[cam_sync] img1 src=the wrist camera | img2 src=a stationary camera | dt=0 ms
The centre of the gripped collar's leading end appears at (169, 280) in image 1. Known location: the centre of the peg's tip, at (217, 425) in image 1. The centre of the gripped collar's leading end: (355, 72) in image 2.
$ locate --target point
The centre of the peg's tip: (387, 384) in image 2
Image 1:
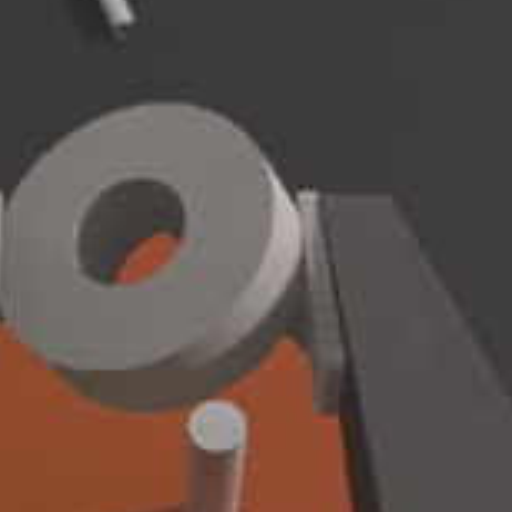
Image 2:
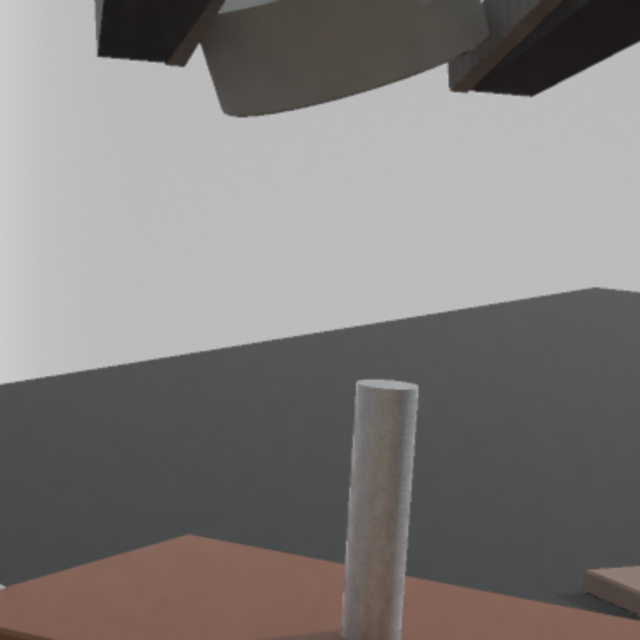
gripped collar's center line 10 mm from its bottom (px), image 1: (130, 233)
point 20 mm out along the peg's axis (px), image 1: (223, 342)
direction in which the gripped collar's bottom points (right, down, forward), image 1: [0.38, 0.54, 0.75]
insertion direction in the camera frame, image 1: [0.00, 0.62, 0.78]
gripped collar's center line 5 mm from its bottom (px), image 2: (342, 25)
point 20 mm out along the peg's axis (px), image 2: (400, 201)
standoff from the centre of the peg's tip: 32.9 mm
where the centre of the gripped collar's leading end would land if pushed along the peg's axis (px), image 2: (336, 383)
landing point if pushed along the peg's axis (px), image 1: (167, 427)
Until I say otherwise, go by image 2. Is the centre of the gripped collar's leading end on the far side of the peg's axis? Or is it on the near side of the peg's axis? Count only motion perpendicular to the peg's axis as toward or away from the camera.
near side
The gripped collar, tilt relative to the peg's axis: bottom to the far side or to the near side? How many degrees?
10° to the far side
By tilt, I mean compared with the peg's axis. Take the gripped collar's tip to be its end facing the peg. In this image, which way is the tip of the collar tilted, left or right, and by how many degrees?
Right, 20 degrees
